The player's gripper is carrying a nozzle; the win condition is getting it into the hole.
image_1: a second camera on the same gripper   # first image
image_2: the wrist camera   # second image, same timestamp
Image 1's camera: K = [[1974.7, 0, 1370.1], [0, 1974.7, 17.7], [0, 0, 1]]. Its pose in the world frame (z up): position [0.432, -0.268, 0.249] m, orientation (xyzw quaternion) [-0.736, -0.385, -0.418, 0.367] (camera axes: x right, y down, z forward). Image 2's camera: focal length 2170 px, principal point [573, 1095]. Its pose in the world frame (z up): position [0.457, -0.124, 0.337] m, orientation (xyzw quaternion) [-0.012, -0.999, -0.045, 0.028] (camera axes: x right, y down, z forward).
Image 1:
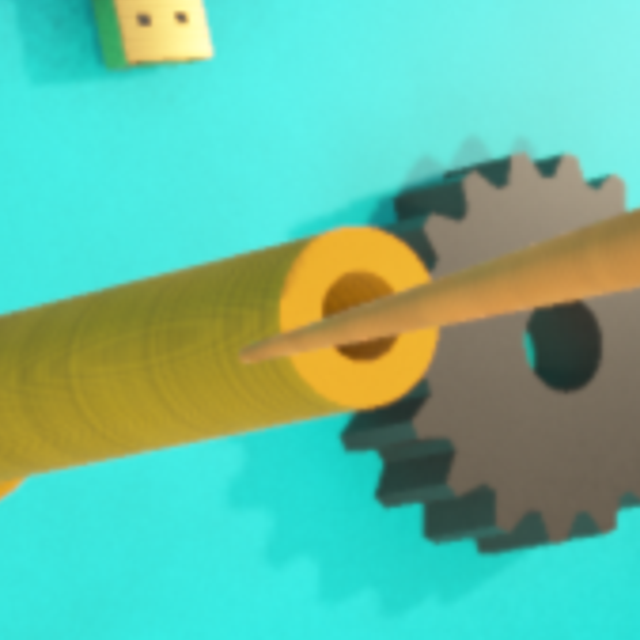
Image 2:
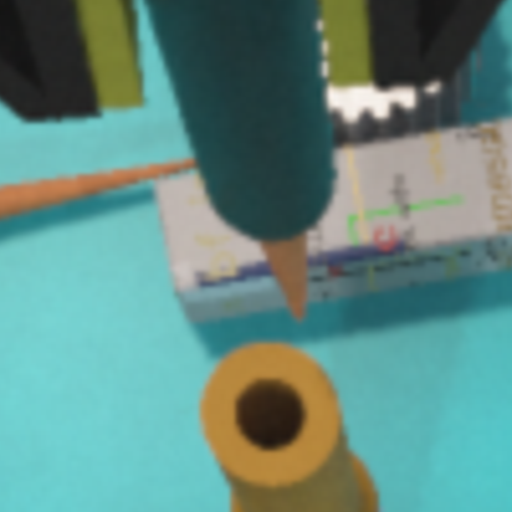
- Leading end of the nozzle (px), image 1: [246, 354]
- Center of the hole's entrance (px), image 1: [362, 316]
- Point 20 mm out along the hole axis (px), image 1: [563, 270]
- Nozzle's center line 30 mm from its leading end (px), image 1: [574, 265]
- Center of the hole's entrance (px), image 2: [270, 414]
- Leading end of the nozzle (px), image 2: [299, 313]
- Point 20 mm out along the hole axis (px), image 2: [251, 362]
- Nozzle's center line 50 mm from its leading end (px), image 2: [265, 155]
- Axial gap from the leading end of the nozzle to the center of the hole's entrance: 0.2 mm
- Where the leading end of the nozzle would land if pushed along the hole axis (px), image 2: [299, 313]
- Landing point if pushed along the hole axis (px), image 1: [244, 355]

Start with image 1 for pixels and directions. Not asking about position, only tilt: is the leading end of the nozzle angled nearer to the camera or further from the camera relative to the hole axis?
Nearer

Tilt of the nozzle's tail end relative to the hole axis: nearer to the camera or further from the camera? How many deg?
Further, 2°

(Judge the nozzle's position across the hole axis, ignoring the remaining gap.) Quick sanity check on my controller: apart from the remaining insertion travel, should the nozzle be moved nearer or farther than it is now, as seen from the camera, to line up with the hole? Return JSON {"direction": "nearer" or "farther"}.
{"direction": "farther"}

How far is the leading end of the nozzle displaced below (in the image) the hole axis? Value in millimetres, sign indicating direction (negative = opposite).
0.9

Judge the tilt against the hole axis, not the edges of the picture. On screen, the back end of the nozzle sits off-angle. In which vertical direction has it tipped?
Up
